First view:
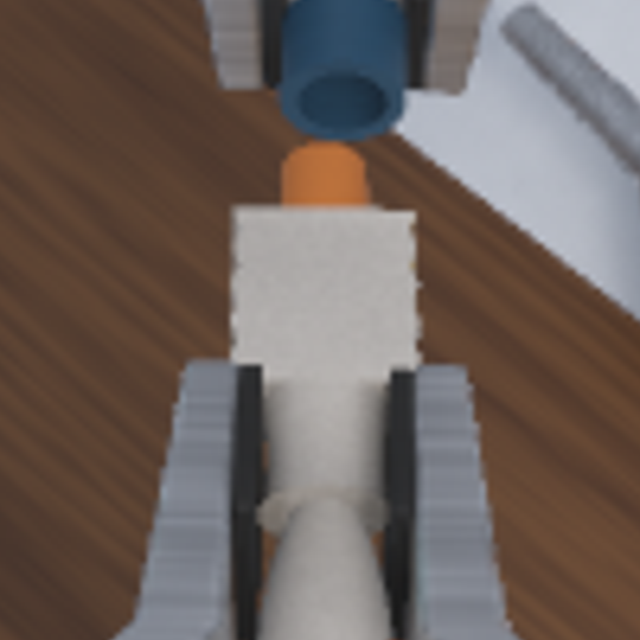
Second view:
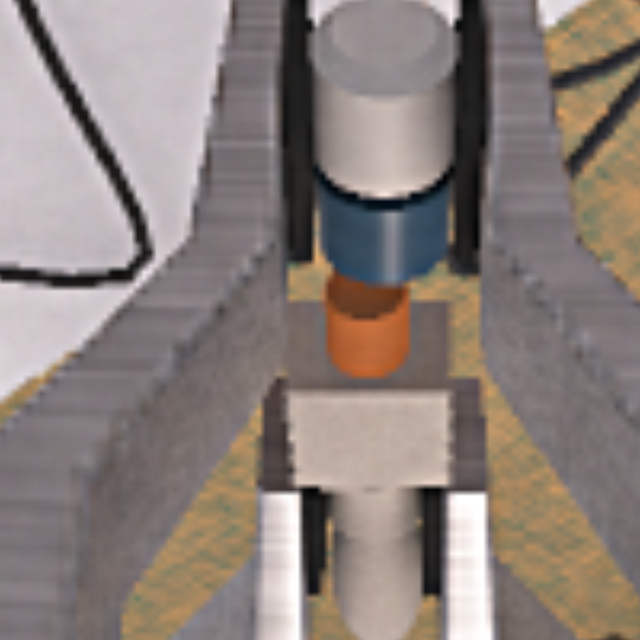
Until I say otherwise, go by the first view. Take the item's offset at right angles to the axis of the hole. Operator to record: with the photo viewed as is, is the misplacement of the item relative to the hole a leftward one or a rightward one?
Leftward
